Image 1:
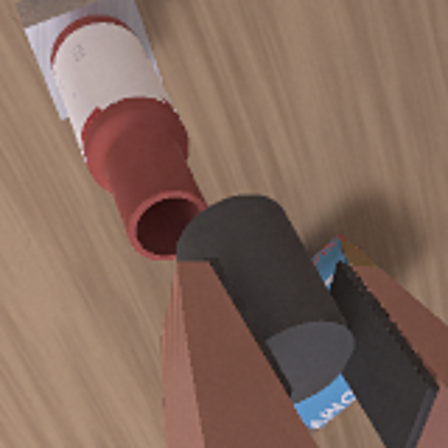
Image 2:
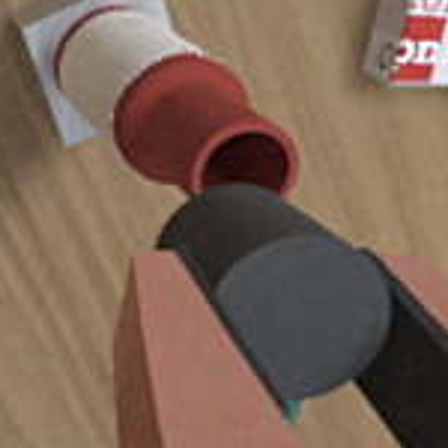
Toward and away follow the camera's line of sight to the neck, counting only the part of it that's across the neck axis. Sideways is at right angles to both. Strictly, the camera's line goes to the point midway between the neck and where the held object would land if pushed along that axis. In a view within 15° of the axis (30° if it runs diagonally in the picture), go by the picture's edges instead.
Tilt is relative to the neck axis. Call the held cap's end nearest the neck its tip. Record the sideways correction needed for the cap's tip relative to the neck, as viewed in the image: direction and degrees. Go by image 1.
Right, 2°

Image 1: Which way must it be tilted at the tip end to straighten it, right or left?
right

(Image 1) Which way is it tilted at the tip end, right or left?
left

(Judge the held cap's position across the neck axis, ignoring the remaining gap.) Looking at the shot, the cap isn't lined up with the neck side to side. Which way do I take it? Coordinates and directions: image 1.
Left

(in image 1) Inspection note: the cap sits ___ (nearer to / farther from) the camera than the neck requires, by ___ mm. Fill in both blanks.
Nearer to, 2.6 mm

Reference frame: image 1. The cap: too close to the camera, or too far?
Too close

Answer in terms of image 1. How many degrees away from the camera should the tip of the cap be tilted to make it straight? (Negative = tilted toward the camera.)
9°
